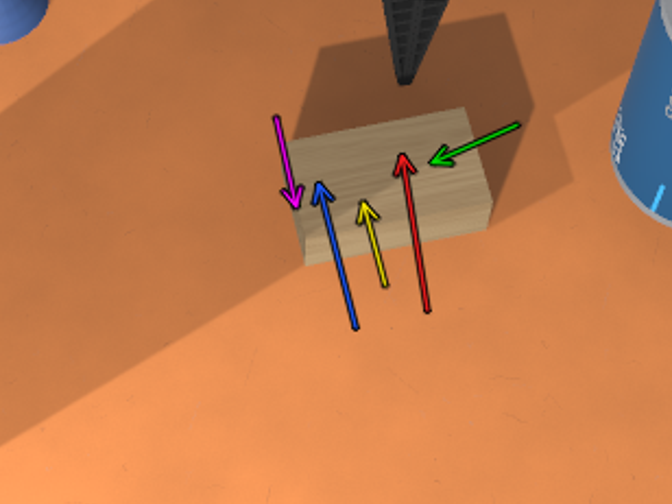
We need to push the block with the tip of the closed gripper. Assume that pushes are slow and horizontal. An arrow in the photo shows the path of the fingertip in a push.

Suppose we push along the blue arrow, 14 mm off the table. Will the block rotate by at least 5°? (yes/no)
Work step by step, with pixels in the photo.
The push goes from (355, 328) to (318, 184).
In the photo, it goes mostly up.
The center of mass is at (384, 186).
The push's line passes left of the center of mass.
Pushing up, left of the center of mass, turns it clockwise.
Answer: yes
